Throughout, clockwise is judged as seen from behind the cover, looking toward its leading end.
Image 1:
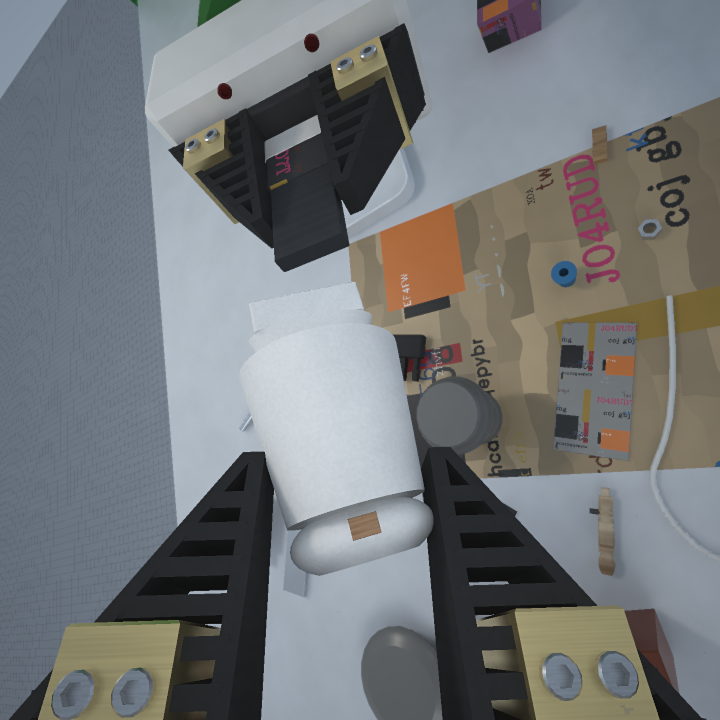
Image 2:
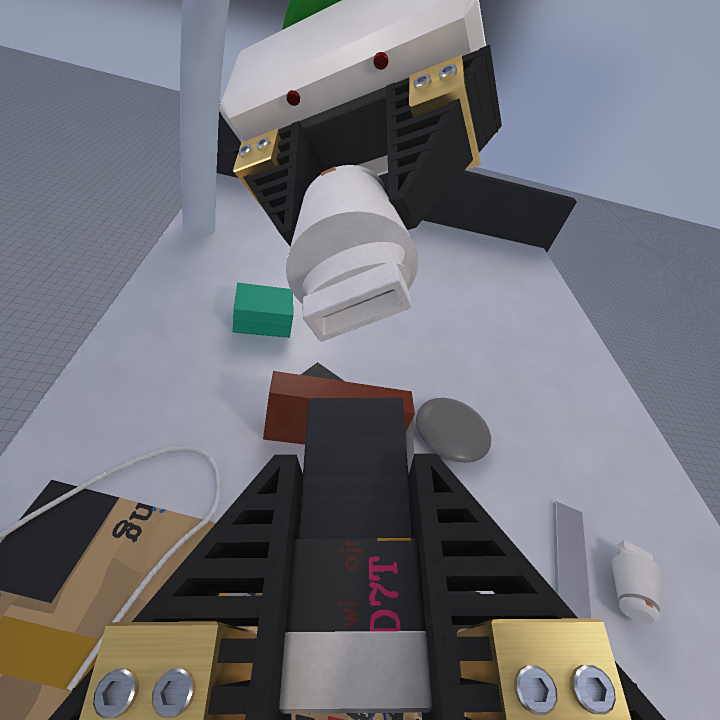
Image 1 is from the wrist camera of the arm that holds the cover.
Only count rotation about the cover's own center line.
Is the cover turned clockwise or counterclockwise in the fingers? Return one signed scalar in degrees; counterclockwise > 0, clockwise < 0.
-1

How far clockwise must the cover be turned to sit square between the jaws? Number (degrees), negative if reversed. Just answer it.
-1

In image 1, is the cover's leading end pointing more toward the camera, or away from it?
Away
